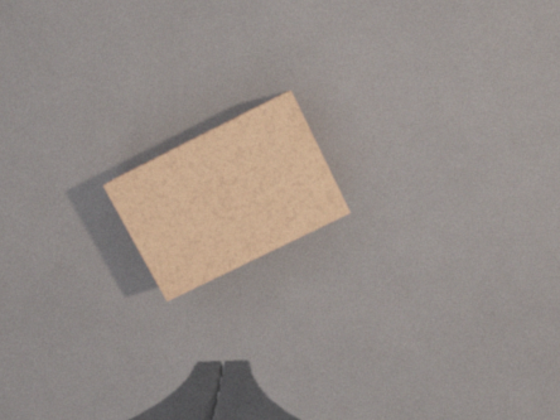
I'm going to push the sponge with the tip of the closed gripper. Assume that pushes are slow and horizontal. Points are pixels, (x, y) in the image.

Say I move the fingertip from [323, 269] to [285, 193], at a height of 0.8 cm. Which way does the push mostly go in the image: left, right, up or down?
up

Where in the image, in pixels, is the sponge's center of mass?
[228, 193]

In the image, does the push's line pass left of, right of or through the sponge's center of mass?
Right of it

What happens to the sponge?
It slides, and turns counterclockwise by about 20° (seen from above).
